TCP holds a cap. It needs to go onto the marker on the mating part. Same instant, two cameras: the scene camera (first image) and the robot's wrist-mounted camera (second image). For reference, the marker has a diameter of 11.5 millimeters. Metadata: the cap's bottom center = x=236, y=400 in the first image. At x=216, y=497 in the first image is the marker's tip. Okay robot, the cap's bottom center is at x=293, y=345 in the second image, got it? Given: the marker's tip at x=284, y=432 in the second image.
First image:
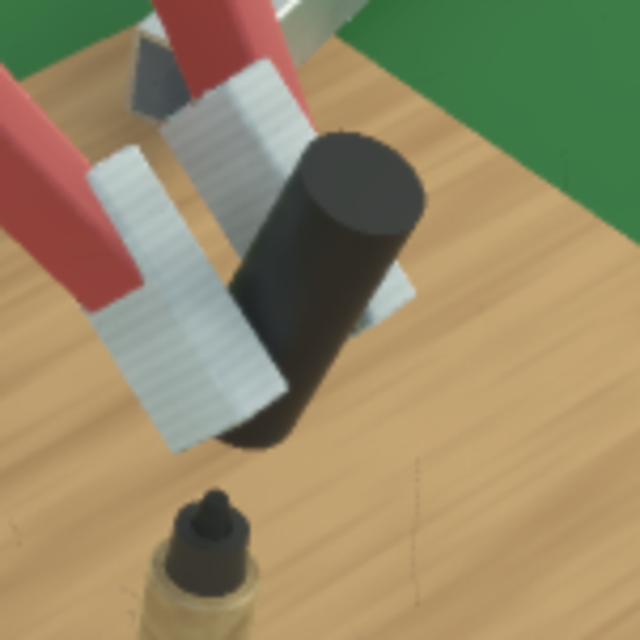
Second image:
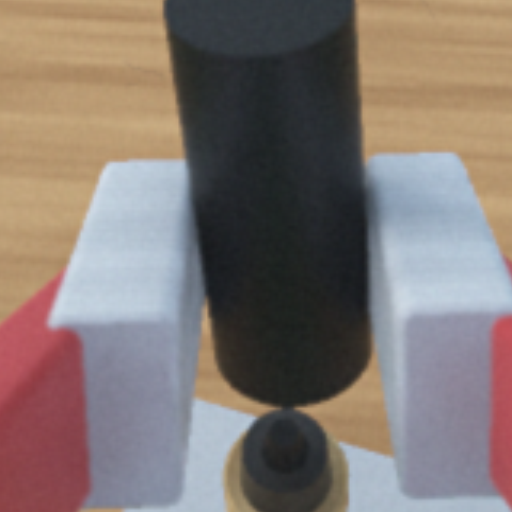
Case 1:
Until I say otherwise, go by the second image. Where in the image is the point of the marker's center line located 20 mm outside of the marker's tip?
x=282, y=356

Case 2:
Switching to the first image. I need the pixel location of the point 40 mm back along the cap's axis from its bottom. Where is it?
x=348, y=207

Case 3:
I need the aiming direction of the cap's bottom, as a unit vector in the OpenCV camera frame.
[-0.30, 0.66, 0.69]

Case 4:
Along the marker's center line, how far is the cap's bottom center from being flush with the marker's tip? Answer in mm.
20 mm

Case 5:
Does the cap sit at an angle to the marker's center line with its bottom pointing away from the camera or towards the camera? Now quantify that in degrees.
Away, 6 deg

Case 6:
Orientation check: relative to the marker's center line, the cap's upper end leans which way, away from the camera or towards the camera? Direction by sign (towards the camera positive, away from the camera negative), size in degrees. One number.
6

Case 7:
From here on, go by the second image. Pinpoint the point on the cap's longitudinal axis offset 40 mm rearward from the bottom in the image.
x=263, y=42

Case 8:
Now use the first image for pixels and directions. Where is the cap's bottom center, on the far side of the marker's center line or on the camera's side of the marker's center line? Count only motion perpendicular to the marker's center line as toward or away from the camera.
Camera's side

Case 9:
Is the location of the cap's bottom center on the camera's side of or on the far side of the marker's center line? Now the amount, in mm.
Camera's side, 2 mm

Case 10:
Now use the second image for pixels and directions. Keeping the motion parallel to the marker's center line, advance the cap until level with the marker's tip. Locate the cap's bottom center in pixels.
x=295, y=419

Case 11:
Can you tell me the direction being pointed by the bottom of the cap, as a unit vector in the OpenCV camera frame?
[0.07, 0.82, 0.56]

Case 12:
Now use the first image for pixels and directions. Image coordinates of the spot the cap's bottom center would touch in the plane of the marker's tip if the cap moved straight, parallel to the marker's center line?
x=219, y=507

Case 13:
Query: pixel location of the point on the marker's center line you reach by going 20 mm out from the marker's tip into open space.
x=234, y=387

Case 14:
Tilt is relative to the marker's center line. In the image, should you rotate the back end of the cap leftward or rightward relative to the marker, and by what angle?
Leftward, 15°

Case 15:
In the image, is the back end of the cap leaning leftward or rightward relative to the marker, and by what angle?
Rightward, 15°

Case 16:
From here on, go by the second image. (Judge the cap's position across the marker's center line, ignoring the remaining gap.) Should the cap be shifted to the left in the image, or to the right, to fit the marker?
It should be shifted to the left.

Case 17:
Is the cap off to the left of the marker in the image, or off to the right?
It's off to the right.
